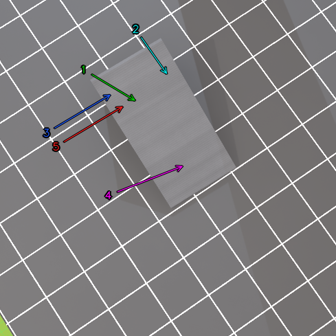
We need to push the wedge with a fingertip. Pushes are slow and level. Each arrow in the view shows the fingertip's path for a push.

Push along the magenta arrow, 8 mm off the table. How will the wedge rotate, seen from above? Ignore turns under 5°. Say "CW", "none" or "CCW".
CCW
